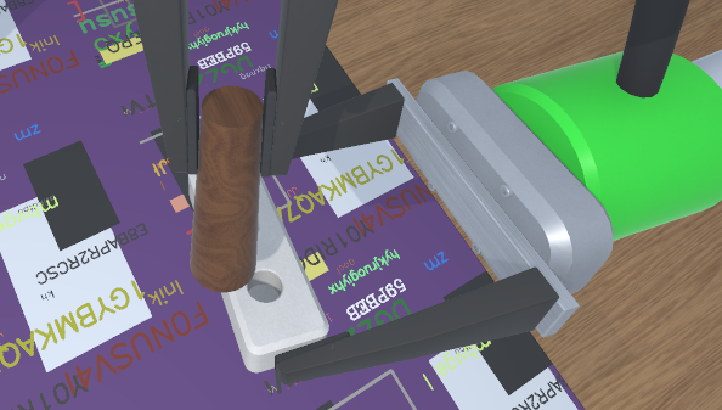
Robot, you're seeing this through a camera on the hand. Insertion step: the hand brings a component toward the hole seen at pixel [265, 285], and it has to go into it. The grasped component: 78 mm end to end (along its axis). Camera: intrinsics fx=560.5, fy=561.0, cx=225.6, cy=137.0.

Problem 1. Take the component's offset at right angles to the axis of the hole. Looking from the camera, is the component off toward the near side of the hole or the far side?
Near side
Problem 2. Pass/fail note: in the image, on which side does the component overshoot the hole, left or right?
Left
